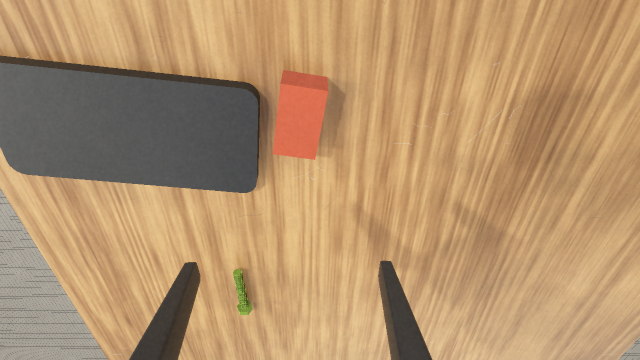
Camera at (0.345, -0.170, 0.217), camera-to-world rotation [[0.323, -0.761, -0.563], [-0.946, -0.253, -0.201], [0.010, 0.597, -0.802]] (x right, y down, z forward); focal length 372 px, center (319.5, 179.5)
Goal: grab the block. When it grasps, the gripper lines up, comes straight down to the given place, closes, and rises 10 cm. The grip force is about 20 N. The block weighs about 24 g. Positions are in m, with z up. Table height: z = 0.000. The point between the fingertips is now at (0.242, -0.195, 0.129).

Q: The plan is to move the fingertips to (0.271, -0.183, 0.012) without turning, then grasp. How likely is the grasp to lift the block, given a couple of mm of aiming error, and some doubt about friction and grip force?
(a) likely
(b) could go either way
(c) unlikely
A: c

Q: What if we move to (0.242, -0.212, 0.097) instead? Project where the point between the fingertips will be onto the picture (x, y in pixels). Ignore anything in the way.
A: (331, 221)

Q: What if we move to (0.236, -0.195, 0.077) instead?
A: (291, 192)
